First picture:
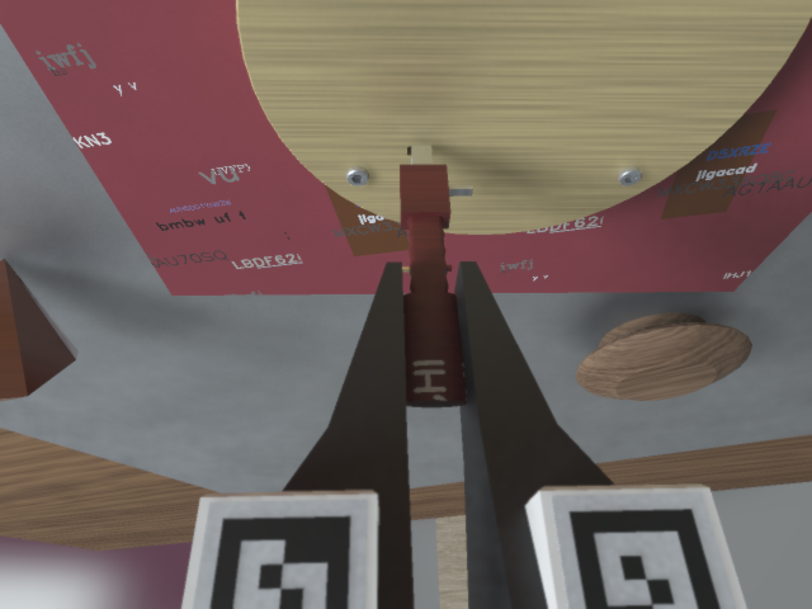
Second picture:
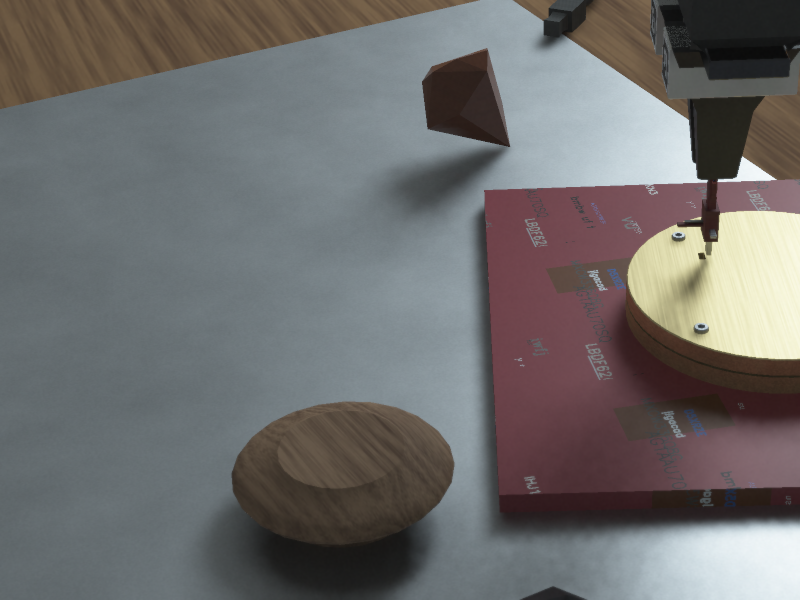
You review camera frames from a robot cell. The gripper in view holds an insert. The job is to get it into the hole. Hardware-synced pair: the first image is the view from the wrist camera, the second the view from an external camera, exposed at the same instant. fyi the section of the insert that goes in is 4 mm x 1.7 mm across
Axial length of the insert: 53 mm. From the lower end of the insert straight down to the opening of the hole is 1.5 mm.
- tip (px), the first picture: (421, 148)
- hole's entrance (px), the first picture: (418, 151)
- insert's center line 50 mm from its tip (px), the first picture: (434, 384)
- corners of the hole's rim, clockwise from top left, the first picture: (407, 146), (429, 146), (429, 155), (406, 155)
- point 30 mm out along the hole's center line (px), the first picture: (424, 273)
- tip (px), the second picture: (708, 252)
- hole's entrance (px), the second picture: (701, 256)
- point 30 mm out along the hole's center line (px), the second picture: (706, 178)
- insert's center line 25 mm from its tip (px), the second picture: (712, 187)
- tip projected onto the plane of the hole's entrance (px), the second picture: (707, 256)
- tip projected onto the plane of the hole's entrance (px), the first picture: (421, 143)
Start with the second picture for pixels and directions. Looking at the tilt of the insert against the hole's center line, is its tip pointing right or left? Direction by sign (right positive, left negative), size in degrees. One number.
0
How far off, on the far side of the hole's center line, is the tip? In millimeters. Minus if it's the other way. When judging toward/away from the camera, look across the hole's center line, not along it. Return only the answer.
-0.1
